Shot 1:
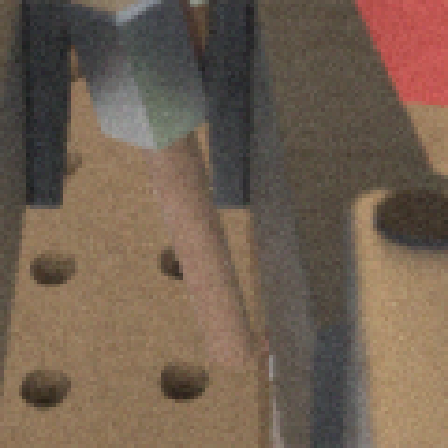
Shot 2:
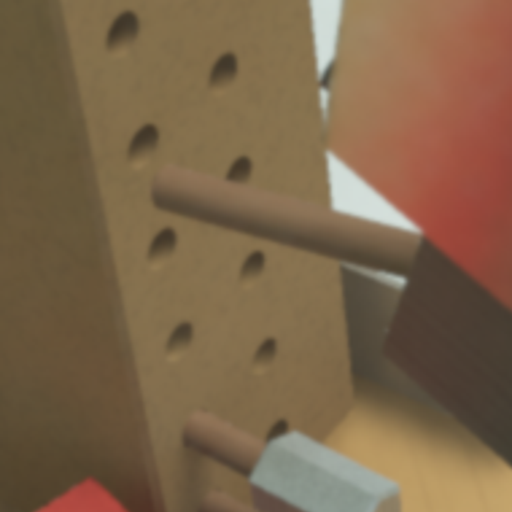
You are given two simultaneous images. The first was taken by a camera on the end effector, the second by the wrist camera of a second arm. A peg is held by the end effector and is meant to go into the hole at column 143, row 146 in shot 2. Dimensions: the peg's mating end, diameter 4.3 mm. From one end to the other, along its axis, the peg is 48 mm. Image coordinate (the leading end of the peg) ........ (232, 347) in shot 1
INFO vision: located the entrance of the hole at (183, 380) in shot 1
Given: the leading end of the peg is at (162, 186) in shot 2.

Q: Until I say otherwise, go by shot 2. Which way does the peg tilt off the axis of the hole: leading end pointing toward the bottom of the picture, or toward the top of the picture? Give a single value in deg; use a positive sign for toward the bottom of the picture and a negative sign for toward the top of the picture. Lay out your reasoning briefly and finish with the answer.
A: Leading end at (162, 186)
20 mm back along its center line: (344, 237)
If it were straight, that would be at (333, 265)
The difference has a component of 30.4 px toward the top of the picture
At about 11.19 px/mm, that's 30.4 / 11.19 = 2.7 mm
Its back end leans asin(2.7 / 20) = 8° that way, so its leading end points toward the bottom of the picture
=> 8
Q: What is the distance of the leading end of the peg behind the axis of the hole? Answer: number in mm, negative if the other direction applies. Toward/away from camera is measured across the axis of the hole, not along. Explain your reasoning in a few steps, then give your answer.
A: Shot 2: leading end at (162, 186), hole at (143, 146)
Shot 1: leading end at (232, 347), hole at (183, 380)
Let g be the gap along the axis, d the offset away from shot 2's camera, and s the offset downward in shot 2
s ≈ 2.8 mm
In shot 2 it looks 3.2 mm out along the axis: 0.83 g + 0.55 d = 3.2
In shot 1 it looks 4.6 mm across the axis (right is positive): -0.54 d + 0.84 s = 4.6
Solving: g = 6.6 mm, d = -4.2 mm
=> -4.2
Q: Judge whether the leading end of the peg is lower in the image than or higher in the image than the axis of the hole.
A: lower
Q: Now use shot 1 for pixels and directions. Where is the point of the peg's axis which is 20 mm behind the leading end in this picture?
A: (190, 211)
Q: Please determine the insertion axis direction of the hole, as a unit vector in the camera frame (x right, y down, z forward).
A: [0.10, 0.78, 0.61]
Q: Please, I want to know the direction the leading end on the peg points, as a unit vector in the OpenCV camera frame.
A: [0.20, 0.72, 0.67]
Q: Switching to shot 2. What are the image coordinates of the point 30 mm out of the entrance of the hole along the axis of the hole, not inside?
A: (396, 260)
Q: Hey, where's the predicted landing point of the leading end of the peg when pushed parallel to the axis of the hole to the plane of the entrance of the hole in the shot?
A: (108, 161)
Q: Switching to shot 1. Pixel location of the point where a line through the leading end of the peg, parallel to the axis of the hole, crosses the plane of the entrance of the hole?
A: (236, 393)
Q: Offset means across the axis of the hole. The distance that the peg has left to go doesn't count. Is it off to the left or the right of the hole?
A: right
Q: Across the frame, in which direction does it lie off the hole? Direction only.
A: right
